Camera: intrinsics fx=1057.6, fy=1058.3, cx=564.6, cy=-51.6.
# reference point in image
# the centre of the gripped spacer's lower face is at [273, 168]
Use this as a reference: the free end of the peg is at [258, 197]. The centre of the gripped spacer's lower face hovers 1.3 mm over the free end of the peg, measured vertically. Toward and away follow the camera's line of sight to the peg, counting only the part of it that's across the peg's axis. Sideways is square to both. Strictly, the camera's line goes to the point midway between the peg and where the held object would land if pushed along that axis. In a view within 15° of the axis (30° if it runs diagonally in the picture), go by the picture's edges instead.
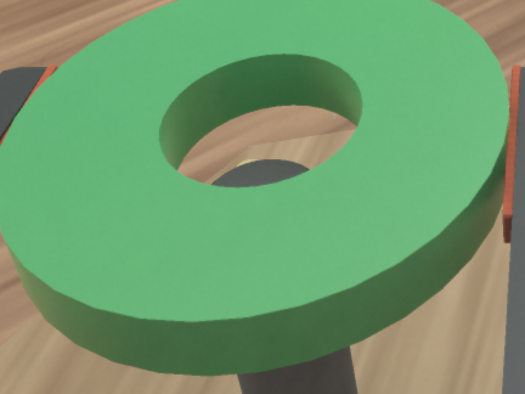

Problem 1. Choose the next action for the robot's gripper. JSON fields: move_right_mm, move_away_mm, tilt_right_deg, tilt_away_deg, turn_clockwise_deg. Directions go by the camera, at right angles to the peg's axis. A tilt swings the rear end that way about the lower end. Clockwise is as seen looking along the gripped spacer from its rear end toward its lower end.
{"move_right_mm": -2.4, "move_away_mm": -2.9, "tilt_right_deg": 0, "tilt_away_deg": 0, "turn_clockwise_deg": 0}
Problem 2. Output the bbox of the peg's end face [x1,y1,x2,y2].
[202, 159, 313, 239]
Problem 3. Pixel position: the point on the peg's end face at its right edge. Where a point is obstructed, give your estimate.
[312, 183]
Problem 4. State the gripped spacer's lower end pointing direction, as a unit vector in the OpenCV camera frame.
[0.00, 0.84, 0.54]
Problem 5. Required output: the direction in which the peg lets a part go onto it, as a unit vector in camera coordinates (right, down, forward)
[0.00, 0.84, 0.54]
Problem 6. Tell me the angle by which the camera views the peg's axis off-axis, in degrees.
46°
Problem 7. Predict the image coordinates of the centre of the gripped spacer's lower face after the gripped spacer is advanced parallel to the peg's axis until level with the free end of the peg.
[275, 176]
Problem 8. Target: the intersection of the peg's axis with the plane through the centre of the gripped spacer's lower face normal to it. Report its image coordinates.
[257, 189]
